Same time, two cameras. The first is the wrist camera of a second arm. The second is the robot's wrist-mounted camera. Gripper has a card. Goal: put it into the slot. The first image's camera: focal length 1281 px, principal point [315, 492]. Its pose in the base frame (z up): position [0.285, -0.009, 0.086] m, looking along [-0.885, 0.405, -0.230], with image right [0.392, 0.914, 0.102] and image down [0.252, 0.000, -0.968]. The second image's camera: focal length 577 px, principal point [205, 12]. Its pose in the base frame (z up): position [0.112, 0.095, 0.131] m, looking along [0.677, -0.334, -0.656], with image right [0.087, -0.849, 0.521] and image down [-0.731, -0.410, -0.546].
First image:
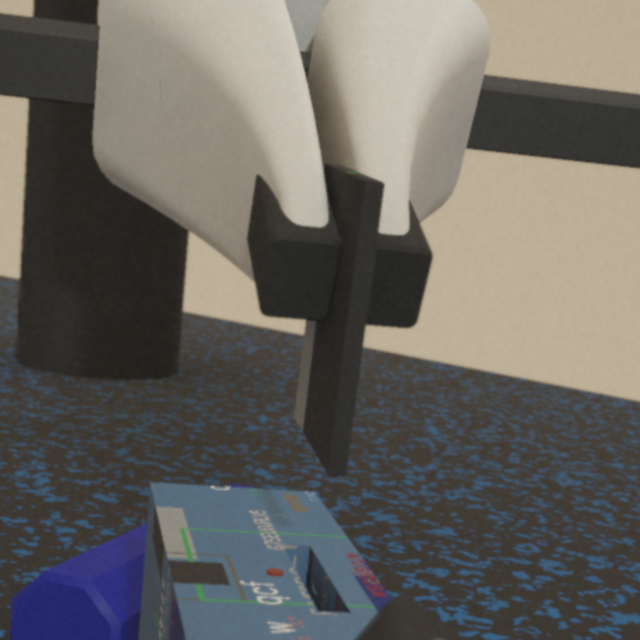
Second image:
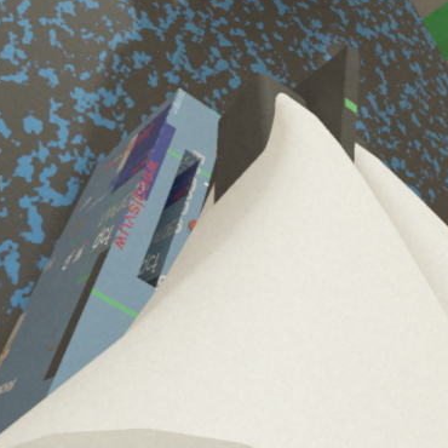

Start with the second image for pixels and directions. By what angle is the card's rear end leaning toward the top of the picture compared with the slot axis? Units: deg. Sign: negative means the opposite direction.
3
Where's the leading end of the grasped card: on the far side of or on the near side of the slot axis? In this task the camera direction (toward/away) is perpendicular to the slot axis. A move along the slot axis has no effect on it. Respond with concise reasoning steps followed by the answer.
The second image: leading end at [205, 215], slot at [171, 212]
The first image: leading end at [318, 445], slot at [313, 575]
Let g be the gap along the axis, d the offset away from the second image's camera, and s the offset downward in the second image
s ≈ 3.2 mm
In the second image it looks 4.0 mm out along the axis: 0.56 g + 0.83 d - 0.02 s = 4.0
In the first image it looks 15.4 mm out along the axis: 0.96 g - 0.27 d + 0.11 s = 15.4
Solving: g = 14.3 mm, d = -4.8 mm
So: Near side
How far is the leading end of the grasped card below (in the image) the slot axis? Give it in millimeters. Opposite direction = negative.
3.2
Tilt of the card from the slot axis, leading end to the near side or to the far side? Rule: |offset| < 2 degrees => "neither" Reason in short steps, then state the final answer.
If it were straight, the card would be seen about 37° from end-on
It's seen about 40° from end-on
Its rear end leans 40 - 37 = 3° to the far side, so its leading end points to the near side
So: Near side
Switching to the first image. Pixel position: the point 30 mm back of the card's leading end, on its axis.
[350, 189]
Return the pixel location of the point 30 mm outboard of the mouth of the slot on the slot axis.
[340, 320]
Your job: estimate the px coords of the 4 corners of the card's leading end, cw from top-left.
[293, 418], [310, 420], [345, 477], [327, 475]
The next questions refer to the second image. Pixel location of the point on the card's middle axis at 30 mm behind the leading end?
[339, 120]
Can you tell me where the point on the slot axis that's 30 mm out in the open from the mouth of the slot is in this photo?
[274, 144]
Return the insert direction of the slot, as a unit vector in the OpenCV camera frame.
[-0.52, 0.55, 0.66]
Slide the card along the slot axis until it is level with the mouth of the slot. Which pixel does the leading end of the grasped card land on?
[160, 242]
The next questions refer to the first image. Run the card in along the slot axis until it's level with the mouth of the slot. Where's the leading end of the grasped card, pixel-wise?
[305, 561]
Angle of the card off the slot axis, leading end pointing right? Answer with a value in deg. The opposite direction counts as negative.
-1
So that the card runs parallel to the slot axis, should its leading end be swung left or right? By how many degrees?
Right, 1 degree
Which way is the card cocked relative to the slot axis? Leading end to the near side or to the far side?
Far side
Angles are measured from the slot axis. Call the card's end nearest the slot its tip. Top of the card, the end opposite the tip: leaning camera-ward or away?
Camera-ward
